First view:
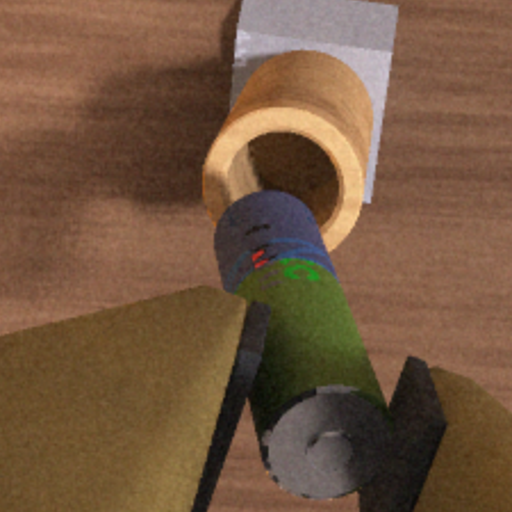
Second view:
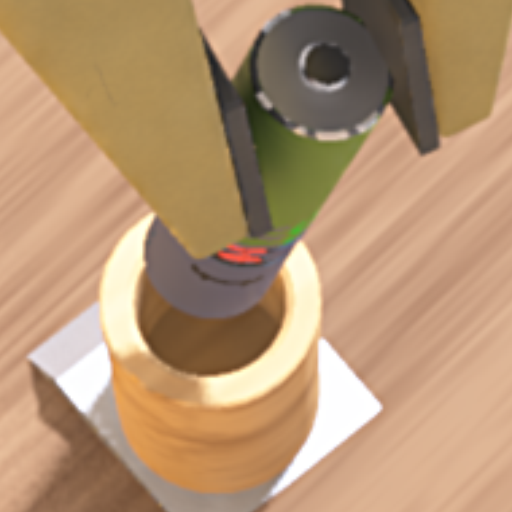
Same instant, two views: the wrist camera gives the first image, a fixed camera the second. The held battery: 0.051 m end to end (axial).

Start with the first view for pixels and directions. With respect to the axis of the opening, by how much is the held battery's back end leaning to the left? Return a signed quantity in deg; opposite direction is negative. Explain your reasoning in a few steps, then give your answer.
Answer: Leading end at (265, 238)
50 mm back along its center line: (329, 446)
If it were straight, that would be at (211, 401)
The difference has a component of 126.9 px to the right
At about 9.76 px/mm, that's 126.9 / 9.76 = 13.0 mm
Its back end leans asin(13.0 / 50) = 15° that way, so its leading end points to the left
Final answer: -15
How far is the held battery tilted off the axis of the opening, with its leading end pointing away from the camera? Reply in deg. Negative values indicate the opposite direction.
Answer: -2
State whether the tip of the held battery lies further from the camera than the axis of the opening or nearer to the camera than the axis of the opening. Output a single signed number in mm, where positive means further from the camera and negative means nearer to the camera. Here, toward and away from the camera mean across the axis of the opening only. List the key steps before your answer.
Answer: The first view: leading end at (265, 238), opening at (282, 189)
The second view: leading end at (208, 256), opening at (209, 300)
Let g be the gap along the axis, d the offset away from the first view's camera, and s the offset to the right in the first view
s ≈ 0.0 mm
In the first view it looks 6.9 mm out along the axis: 0.31 g + 0.95 d = 6.9
In the second view it looks 4.7 mm out along the axis: 0.27 g - 0.9 d + 0.36 s = 4.7
Solving: g = 19.9 mm, d = 0.8 mm
Final answer: 0.8
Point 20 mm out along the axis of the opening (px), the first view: (267, 232)
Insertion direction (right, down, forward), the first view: [0.07, -0.45, 0.89]
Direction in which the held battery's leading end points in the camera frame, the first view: [-0.17, -0.54, 0.83]
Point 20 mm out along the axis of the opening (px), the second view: (204, 250)
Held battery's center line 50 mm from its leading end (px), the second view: (323, 69)
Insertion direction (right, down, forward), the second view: [-0.11, 0.33, 0.94]
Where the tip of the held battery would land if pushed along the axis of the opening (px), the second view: (213, 306)
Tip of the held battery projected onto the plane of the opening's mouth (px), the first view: (280, 194)
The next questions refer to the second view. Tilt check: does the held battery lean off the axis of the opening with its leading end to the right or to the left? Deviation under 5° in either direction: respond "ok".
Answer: Left
